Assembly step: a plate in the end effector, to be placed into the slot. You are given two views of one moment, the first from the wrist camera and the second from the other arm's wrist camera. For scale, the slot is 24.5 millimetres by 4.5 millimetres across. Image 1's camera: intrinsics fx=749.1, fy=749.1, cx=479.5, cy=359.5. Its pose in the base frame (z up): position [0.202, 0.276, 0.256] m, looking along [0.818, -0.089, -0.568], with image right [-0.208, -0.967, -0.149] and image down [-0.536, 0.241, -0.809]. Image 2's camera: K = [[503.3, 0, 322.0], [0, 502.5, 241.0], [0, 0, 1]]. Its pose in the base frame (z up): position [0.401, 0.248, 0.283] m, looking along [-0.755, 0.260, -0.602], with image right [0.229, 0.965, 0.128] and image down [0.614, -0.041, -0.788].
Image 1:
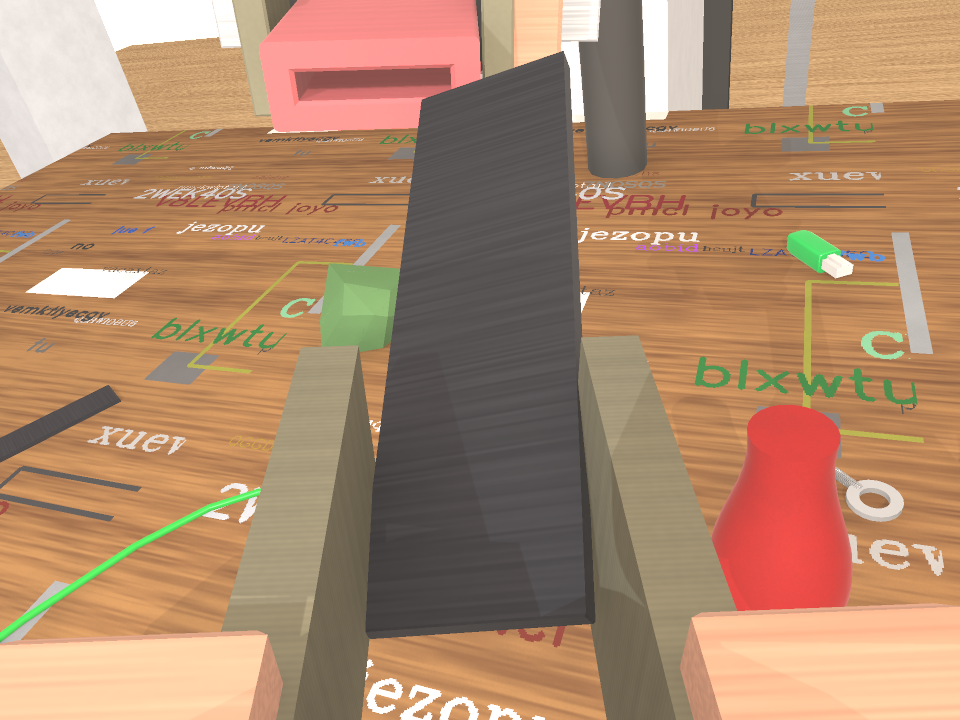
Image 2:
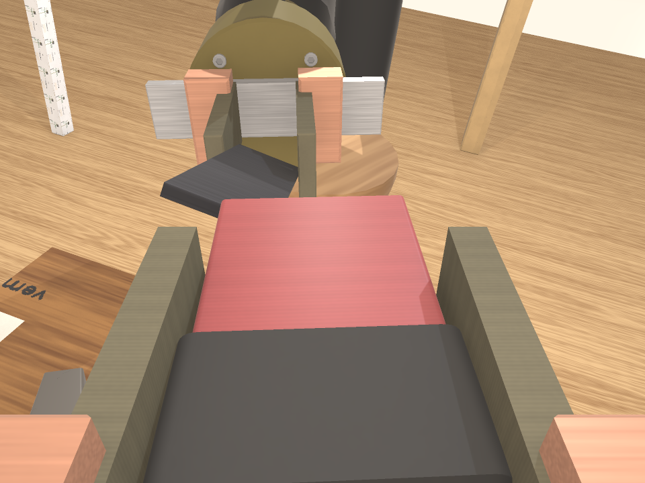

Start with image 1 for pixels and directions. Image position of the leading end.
(493, 83)
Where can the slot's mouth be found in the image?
(373, 85)
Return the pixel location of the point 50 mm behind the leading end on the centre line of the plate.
(481, 356)
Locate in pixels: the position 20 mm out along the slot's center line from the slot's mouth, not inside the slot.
(360, 129)
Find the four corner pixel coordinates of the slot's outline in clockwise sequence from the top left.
(293, 73), (450, 68), (451, 97), (298, 102)
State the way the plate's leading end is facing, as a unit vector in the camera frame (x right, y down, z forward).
[0.04, -0.83, 0.55]
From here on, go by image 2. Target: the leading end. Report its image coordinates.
(217, 210)
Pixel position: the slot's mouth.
(313, 228)
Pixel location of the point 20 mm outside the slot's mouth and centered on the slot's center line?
(310, 177)
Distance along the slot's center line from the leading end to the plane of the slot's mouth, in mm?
5.0 mm
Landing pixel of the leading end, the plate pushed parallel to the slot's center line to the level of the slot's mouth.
(214, 224)
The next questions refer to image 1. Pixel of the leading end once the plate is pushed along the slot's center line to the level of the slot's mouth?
(492, 73)
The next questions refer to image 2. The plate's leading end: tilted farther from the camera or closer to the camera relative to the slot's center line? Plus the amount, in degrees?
closer, 19°
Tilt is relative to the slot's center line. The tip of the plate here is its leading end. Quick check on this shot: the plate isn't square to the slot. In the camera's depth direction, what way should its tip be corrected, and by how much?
Away from the camera, 19°
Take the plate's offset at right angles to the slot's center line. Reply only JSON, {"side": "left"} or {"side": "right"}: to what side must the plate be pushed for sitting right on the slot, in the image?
{"side": "right"}
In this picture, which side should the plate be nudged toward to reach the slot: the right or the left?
It should be nudged toward the right.
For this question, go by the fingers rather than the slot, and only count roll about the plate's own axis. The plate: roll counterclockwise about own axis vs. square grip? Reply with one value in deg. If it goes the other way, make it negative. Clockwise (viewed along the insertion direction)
22
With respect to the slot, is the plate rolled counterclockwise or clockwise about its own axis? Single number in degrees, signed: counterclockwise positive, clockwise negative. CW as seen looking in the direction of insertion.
22
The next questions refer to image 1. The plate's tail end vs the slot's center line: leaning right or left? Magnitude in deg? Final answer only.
left, 1°
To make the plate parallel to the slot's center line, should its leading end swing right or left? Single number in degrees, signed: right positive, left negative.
-1
